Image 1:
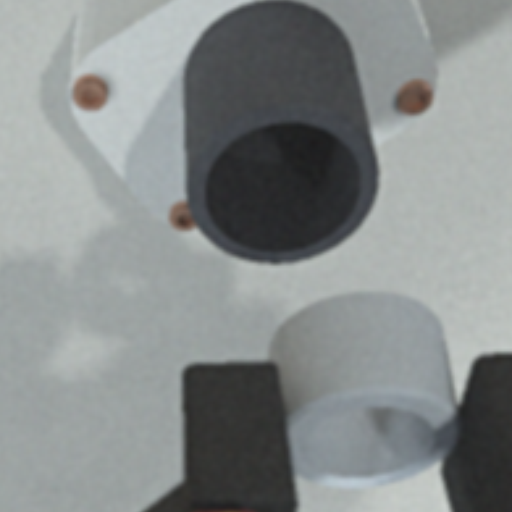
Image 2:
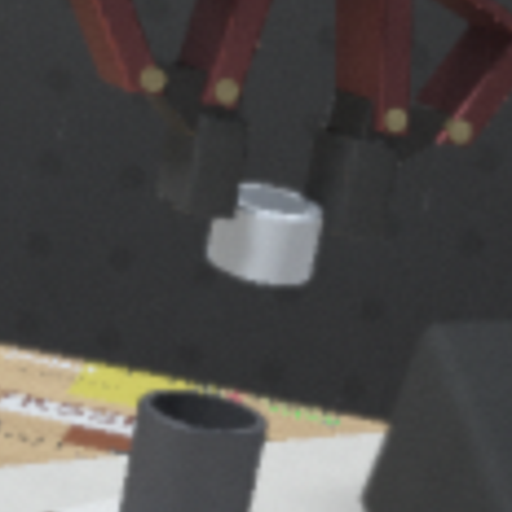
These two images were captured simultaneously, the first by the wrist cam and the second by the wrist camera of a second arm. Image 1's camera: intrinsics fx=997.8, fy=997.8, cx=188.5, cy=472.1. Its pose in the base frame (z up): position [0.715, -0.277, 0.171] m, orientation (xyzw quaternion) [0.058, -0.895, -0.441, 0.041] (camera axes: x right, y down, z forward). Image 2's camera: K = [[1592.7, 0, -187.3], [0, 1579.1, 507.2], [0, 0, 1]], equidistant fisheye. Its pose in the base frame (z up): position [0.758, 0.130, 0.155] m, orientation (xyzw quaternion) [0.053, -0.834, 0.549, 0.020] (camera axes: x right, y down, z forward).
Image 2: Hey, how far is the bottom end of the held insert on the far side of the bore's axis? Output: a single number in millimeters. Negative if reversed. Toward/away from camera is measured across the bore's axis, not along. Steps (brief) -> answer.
Image 2: leading end at (258, 264), bore at (203, 410)
Image 1: leading end at (355, 349), bore at (282, 191)
Let g be the gap along the axis, d the offset away from image 2's camera, and s the offset to the right in image 2
s ≈ 5.8 mm
In image 2 it looks 32.6 mm out along the axis: 0.95 g + 0.31 d = 32.6
In image 1 it looks 20.5 mm out along the axis: 0.61 g - 0.68 d + 0.41 s = 20.5
Solving: g = 33.3 mm, d = 3.2 mm
Answer: 3.2
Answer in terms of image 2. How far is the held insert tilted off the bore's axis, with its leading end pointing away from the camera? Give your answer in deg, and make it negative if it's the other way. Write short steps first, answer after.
If it were straight, the held insert would be seen about 78° from end-on
It's seen about 72° from end-on
Its back end leans 78 - 72 = 6° towards the camera, so its leading end points away from the camera
Answer: 6
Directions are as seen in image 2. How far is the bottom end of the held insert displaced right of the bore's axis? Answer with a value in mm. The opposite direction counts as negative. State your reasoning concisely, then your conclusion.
Leading end at (258, 264), bore at (203, 410)
Gap along the axis ≈ 33.2 mm
Pushed straight in, it lands at (230, 411)
Its miss has a component of 26.9 px right
Scale that way ≈ 4.63 px/mm
Offset = 26.9 / 4.63 = 5.8 mm
Answer: 5.8
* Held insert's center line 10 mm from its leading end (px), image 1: (363, 414)
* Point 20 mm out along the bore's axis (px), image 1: (294, 283)
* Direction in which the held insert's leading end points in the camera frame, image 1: [-0.02, -0.86, 0.51]
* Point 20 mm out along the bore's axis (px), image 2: (219, 322)
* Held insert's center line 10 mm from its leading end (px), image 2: (267, 219)
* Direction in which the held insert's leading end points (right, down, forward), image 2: [-0.10, 0.86, 0.50]
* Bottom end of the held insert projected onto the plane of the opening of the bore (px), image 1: (327, 186)
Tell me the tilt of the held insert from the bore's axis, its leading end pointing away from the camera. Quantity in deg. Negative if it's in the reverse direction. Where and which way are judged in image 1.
-6
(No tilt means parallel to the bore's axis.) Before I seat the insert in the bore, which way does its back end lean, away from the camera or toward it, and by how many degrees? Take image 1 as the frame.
Away from the camera, by 6 degrees.
